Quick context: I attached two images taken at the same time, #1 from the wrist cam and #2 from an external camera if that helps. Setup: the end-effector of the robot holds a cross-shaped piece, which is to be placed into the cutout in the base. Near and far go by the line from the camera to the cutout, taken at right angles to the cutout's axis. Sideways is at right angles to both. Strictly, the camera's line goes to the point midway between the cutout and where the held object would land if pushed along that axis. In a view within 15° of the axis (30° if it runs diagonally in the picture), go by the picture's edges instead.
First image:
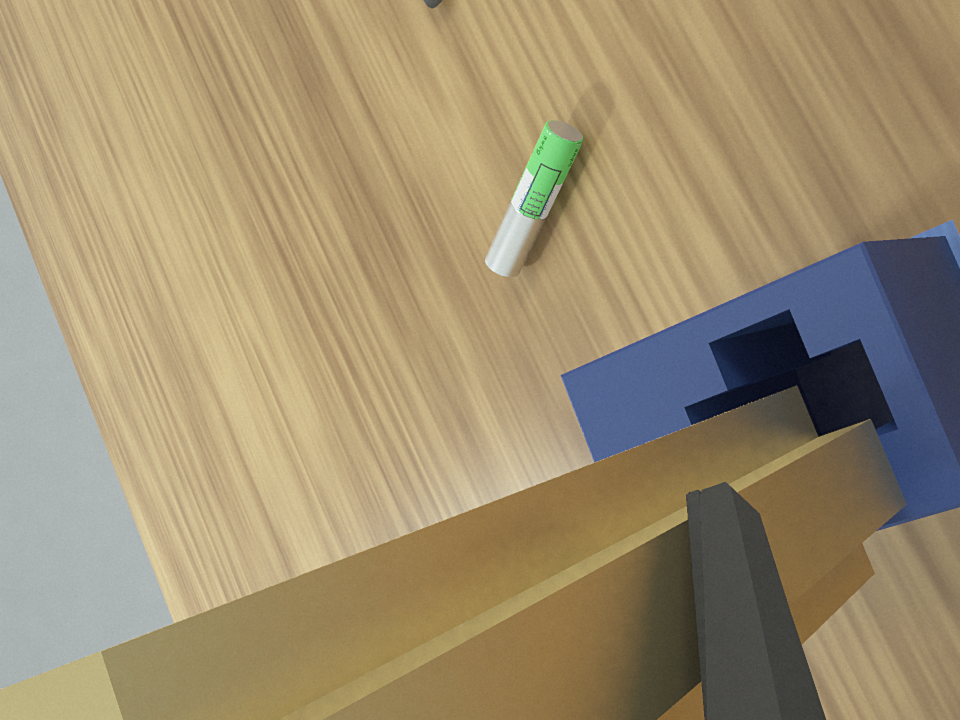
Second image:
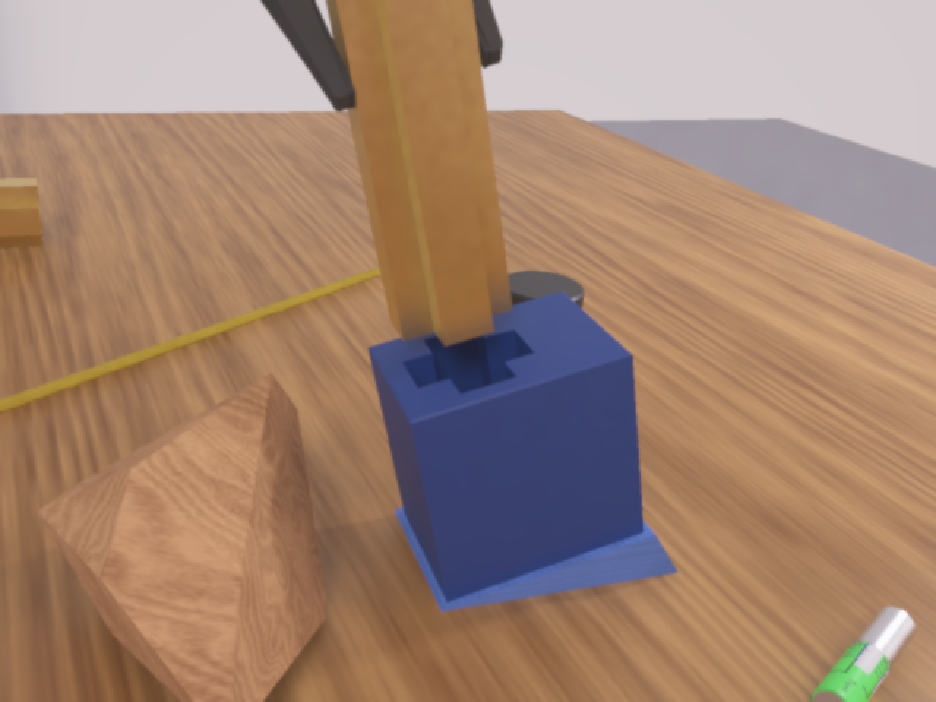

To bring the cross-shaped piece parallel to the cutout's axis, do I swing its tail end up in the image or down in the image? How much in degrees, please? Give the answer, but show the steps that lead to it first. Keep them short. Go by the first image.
Tip at (795, 491)
50 mm back along its center line: (659, 575)
If it were straight, that would be at (659, 575)
The difference has a component of 0.0 px down in the image
At about 8.5 px/mm, that's 0.0 / 8.5 = 0.0 mm
Its tail end leans asin(0.0 / 50) = 0° that way
=> 0°
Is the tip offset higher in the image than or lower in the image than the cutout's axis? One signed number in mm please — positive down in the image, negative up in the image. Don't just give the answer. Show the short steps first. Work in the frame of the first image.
Tip at (795, 491), cutout at (785, 417)
Gap along the axis ≈ 7.6 mm
Pushed straight in, it lands at (810, 481)
Its miss has a component of 68.7 px down in the image
Scale that way ≈ 6.23 px/mm
Offset = 68.7 / 6.23 = 11.0 mm
=> 11.0
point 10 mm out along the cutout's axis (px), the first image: (764, 427)
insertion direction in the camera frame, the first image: [0.56, -0.11, 0.82]
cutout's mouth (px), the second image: (467, 357)
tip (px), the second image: (451, 315)
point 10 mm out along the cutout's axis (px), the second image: (462, 324)
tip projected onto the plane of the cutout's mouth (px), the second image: (455, 339)
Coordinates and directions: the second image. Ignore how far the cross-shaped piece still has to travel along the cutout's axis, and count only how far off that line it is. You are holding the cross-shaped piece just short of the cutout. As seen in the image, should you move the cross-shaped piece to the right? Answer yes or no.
Yes
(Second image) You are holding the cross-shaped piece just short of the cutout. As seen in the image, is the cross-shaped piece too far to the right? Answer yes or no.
No
